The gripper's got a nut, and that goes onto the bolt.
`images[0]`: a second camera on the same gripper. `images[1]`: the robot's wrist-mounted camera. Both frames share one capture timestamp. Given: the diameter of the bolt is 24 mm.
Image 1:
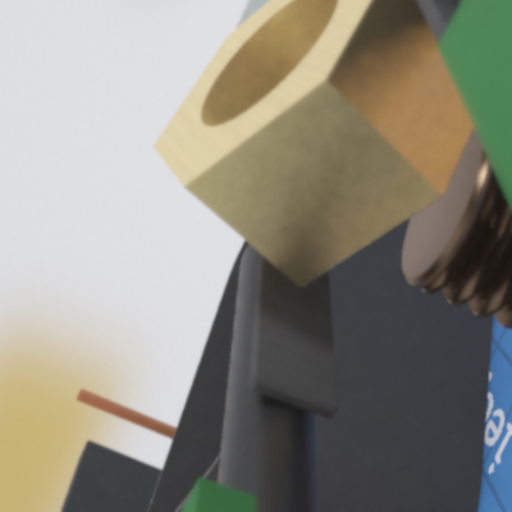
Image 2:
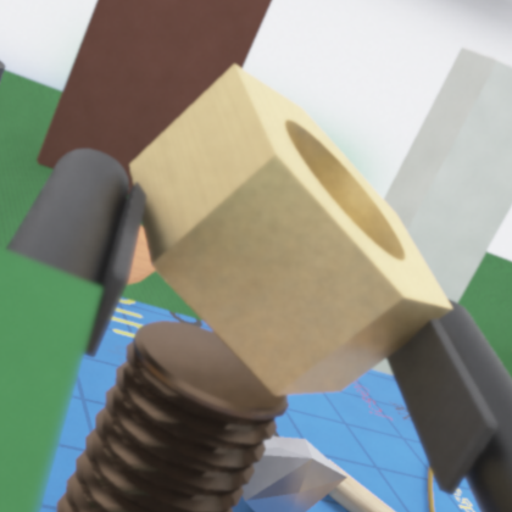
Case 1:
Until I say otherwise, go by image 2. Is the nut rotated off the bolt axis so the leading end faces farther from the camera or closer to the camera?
farther
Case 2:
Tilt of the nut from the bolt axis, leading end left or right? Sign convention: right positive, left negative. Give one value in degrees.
-23
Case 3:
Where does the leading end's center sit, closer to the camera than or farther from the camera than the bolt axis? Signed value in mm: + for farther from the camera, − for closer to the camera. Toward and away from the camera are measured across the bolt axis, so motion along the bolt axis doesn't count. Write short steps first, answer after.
Image 2: leading end at x=235, y=281, bolt at x=214, y=361
Image 1: leading end at x=370, y=154, bolt at x=440, y=201
Let g be the gap along the axis, d the offset away from image 2's camera, and s the offset to the right in image 2
s ≈ -2.1 mm
In image 2 it looks 11.5 mm out along the axis: 0.93 g + 0.37 d = 11.5
In image 1 it looks -1.8 mm across the axis (down is positive): -0.54 d - 0.84 s = -1.8
Solving: g = 9.7 mm, d = 6.6 mm
Answer: 6.6
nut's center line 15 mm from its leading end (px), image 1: x=296, y=81
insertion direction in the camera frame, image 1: [0.90, 0.41, 0.11]
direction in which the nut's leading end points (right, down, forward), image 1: [0.68, 0.64, 0.36]
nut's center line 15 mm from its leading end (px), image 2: x=315, y=214
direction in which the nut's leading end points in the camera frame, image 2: [-0.71, 0.61, 0.34]
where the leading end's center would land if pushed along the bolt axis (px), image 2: x=208, y=339
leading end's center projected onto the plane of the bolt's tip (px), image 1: x=433, y=183
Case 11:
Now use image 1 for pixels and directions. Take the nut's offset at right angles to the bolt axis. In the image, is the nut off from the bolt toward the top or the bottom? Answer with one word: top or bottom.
top
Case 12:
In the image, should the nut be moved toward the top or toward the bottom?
Bottom
